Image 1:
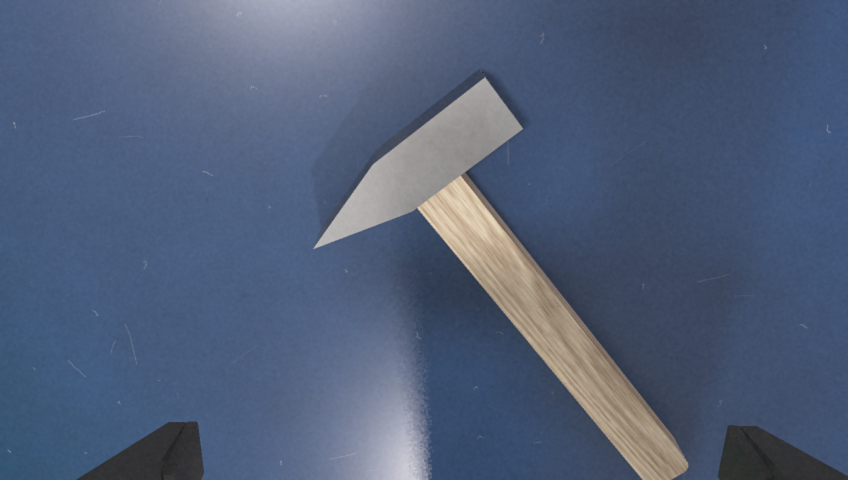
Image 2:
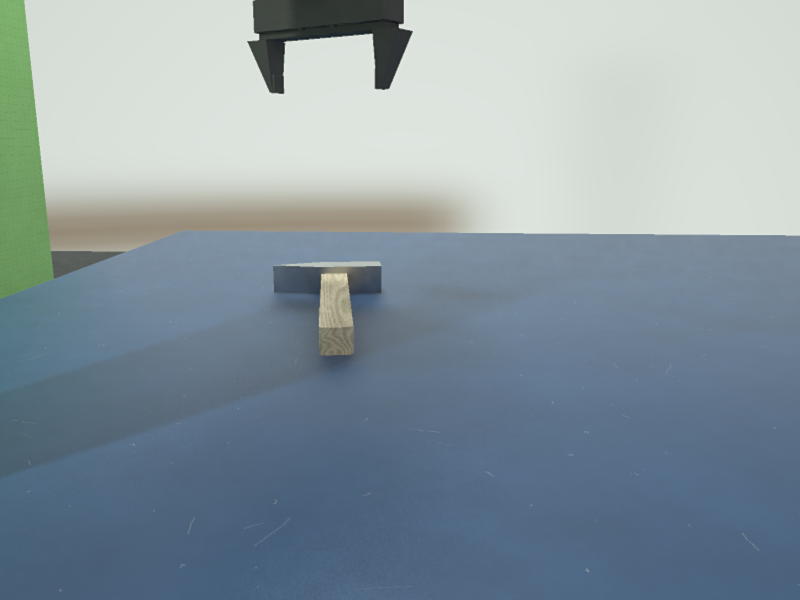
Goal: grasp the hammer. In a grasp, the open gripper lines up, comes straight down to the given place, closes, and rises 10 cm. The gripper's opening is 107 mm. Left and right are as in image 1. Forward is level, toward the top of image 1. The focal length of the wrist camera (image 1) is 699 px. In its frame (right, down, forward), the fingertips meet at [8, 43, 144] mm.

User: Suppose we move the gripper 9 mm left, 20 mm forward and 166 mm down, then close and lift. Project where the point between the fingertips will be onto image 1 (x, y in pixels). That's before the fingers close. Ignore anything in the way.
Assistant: [418, 155]

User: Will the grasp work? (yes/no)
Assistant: yes
